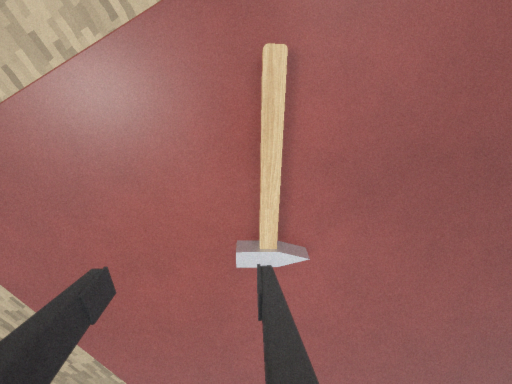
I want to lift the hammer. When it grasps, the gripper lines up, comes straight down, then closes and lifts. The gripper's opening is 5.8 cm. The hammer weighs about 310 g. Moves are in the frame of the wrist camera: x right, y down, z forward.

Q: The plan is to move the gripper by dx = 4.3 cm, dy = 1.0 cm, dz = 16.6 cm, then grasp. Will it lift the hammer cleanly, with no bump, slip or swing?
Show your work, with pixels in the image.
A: Open fingertips: [243, 230] and [292, 230]
Their height above the table: 1.0 cm
Way in: clear.
The fingers overlap it by 0.7 cm from their tips.
Width at the pads: 1.9 cm
Once gripped, the pads press on it head-on.
Weight: about 310 g
Center of mass: [265, 243], 1.7 cm horizontally from the middle of where it's gripped
The pads can hold that.
Answer: Yes.
